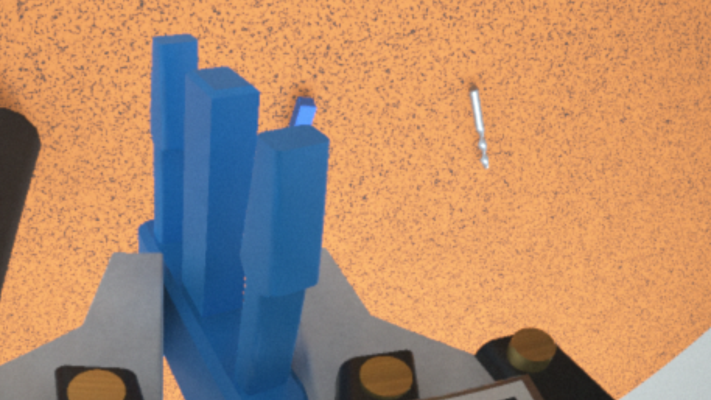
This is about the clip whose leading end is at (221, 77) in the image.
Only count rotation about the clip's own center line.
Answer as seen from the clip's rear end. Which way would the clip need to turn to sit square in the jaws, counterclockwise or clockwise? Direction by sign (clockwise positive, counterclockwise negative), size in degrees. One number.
-18

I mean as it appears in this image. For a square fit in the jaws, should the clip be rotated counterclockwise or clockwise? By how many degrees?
clockwise, 18°
